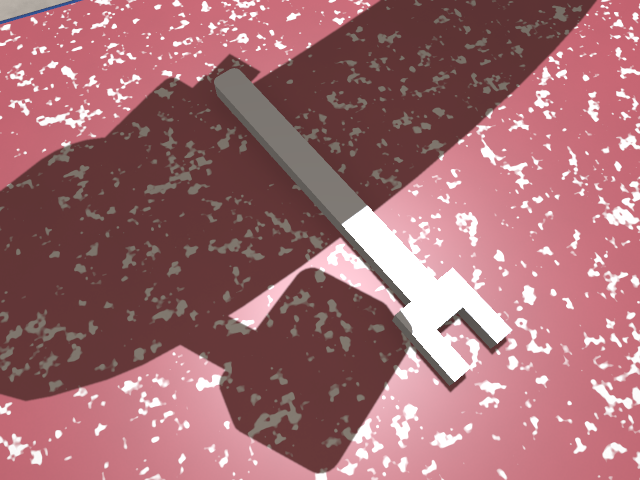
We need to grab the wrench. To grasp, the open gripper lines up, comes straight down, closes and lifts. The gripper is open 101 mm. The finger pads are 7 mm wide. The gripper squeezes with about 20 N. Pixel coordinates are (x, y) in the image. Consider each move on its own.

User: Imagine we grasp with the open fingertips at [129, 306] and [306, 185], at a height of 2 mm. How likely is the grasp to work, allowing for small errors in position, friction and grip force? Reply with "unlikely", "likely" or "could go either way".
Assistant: unlikely

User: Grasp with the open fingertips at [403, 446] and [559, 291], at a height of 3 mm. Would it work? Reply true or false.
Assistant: false

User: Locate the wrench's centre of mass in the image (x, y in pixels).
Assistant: [350, 215]
